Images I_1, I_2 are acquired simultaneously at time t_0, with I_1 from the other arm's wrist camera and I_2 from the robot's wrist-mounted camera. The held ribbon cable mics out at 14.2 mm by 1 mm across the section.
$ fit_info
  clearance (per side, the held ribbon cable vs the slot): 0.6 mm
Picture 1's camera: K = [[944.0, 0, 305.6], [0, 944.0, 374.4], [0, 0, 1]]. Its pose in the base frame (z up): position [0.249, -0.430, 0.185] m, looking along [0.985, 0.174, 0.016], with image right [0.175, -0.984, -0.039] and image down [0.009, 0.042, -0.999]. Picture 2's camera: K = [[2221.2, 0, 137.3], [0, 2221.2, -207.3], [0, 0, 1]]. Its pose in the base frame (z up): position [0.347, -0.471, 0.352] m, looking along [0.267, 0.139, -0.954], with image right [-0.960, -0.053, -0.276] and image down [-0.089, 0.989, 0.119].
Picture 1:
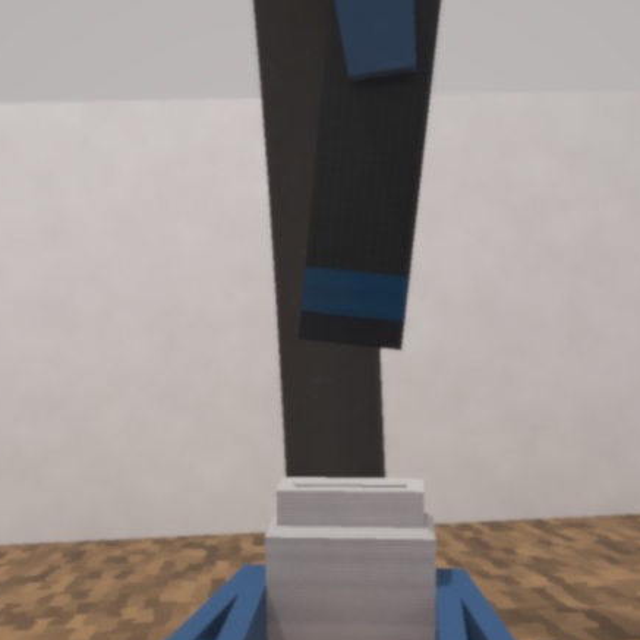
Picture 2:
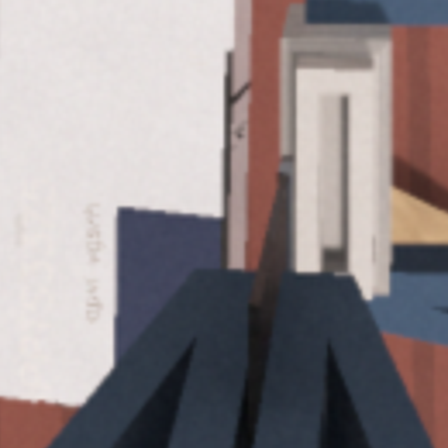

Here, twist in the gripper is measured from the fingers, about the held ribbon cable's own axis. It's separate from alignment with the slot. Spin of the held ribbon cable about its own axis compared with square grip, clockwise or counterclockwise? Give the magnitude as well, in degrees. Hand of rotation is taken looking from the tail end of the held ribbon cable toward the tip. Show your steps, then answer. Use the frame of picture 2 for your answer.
Across its tip, its midline runs from [281, 247] to [294, 248]
Square in the fingers, that would run from [281, 247] to [294, 248]
So it's rolled about 0°
=> 0°

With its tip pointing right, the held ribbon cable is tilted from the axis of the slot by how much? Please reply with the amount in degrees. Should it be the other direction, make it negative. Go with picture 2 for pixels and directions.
-1

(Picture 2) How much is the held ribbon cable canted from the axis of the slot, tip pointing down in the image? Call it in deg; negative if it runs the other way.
7
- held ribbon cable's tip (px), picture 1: [350, 344]
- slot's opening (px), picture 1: [350, 484]
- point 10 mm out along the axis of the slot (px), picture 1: [349, 412]
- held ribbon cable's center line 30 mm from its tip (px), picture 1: [373, 119]
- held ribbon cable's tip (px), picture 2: [288, 248]
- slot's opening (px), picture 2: [334, 184]
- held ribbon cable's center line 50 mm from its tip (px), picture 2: [260, 407]
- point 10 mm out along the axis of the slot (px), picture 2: [331, 216]
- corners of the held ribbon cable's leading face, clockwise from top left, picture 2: [282, 154], [295, 155], [294, 341], [281, 341]
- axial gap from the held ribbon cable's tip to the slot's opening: 19.0 mm
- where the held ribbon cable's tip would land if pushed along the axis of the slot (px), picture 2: [297, 184]
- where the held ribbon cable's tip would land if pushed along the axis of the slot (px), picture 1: [351, 478]
